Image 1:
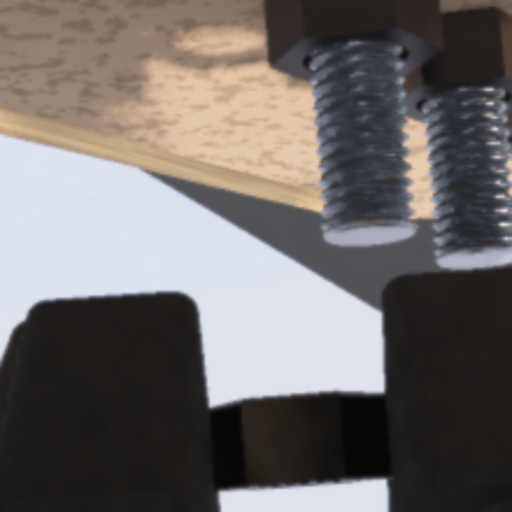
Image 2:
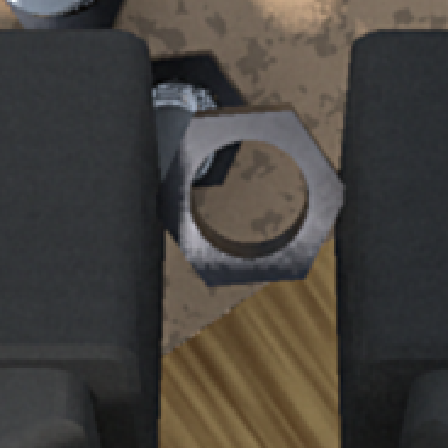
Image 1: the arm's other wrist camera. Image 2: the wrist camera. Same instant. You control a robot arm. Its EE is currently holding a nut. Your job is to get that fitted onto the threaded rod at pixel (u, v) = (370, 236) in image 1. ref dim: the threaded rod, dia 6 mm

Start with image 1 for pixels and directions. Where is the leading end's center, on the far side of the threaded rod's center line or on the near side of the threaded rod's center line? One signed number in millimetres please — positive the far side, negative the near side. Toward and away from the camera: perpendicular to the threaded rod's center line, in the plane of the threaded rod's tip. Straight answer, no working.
-1

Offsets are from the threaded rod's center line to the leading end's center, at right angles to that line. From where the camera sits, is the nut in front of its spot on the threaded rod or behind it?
in front

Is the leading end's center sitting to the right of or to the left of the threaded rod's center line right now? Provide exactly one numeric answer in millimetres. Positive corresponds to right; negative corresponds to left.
-5

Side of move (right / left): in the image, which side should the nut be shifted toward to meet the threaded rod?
Right

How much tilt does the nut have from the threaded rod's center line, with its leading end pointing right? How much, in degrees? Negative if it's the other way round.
0

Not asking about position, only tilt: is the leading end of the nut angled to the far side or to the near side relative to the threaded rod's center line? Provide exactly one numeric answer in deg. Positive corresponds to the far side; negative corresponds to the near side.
-1
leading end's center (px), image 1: (296, 399)
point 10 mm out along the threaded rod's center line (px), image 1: (383, 398)
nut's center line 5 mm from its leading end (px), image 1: (303, 483)
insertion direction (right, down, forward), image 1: [-0.07, -0.98, 0.18]
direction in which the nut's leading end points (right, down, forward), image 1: [-0.07, -0.98, 0.16]
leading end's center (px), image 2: (249, 186)
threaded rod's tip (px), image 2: (169, 145)
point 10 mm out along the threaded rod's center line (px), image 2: (160, 168)
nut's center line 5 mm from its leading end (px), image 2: (249, 199)
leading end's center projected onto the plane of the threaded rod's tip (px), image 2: (250, 162)
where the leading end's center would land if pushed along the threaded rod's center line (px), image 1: (285, 238)

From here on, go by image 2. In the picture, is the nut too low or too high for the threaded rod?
It's too low in the picture.

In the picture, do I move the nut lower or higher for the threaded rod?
Move it higher in the picture.
